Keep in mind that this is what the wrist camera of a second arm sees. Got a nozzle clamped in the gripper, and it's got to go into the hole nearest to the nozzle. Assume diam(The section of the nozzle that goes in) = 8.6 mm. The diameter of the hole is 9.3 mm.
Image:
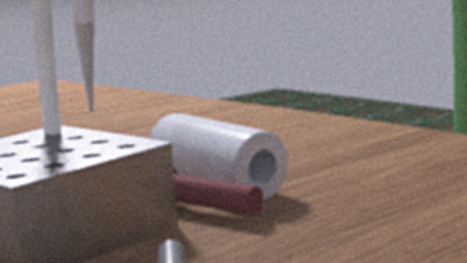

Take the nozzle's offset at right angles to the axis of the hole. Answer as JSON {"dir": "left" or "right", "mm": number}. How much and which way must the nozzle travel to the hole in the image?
{"dir": "left", "mm": 1.8}

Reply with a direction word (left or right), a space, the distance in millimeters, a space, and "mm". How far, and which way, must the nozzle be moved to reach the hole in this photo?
left 1.8 mm

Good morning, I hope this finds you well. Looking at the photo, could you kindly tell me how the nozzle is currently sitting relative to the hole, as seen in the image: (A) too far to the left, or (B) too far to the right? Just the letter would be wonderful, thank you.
B
